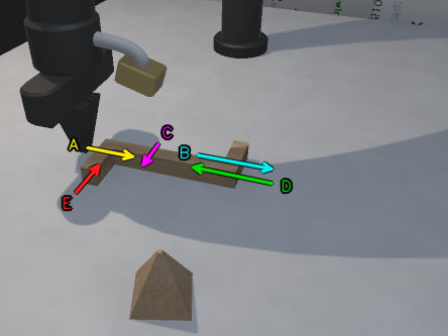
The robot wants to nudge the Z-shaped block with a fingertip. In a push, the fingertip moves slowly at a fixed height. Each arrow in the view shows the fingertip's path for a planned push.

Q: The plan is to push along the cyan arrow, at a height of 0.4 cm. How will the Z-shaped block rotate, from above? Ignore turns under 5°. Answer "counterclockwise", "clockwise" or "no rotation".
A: clockwise
